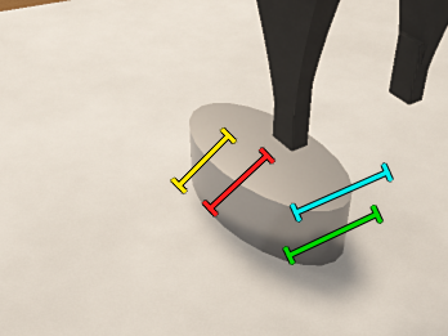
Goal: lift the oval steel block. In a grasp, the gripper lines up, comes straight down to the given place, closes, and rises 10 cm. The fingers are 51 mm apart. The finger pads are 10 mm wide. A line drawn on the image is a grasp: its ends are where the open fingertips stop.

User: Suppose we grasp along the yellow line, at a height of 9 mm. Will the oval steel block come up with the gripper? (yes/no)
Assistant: no
